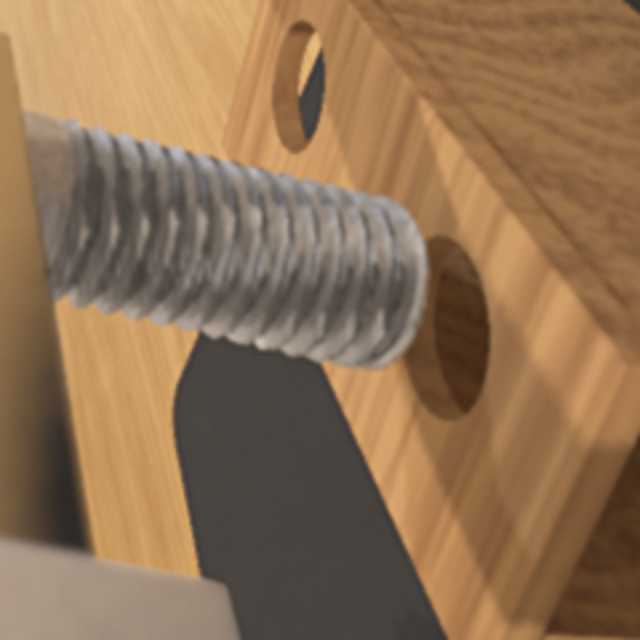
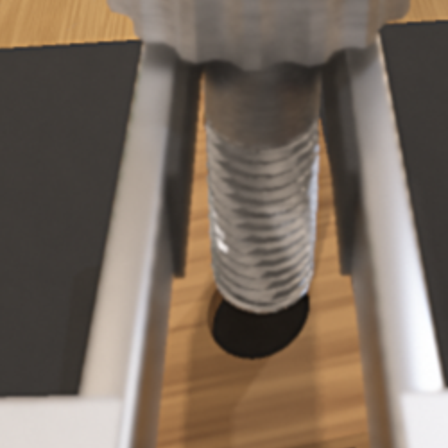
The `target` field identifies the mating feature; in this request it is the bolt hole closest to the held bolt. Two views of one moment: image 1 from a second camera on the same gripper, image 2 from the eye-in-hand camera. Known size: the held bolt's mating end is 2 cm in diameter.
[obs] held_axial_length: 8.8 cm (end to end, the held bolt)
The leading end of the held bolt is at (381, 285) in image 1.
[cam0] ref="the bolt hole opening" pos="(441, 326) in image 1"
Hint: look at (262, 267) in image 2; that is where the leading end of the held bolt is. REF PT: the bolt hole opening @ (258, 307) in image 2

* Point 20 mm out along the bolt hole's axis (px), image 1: (271, 313)
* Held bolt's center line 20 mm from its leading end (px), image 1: (222, 248)
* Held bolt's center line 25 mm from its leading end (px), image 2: (262, 177)
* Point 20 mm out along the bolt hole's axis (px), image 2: (237, 240)
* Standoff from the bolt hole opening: 6.5 mm
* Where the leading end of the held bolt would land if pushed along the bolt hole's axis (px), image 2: (268, 288)
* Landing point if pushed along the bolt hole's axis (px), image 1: (435, 289)
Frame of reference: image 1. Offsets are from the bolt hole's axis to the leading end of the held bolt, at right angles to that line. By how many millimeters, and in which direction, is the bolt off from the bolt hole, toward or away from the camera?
1.3 mm away from the camera
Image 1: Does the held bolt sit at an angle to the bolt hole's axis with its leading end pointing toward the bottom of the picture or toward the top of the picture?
Down
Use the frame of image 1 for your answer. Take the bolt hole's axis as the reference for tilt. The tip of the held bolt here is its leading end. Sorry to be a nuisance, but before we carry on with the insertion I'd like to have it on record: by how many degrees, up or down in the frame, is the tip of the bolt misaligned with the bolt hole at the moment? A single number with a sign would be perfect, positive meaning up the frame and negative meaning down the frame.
-8°
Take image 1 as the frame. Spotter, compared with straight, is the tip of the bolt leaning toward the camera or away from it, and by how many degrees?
Away from the camera, 7°
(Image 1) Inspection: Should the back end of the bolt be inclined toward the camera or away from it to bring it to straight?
The back end should be inclined 7° away from the camera.
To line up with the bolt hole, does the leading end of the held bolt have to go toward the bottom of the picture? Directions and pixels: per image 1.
Yes
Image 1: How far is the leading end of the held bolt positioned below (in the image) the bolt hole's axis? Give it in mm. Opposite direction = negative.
-4.0
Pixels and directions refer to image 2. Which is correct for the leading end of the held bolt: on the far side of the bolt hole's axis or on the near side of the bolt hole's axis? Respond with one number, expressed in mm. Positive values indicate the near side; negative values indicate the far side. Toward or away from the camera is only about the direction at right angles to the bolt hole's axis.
-3.0
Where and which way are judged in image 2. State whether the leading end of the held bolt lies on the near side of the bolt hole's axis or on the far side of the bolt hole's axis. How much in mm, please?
3.0 mm to the far side
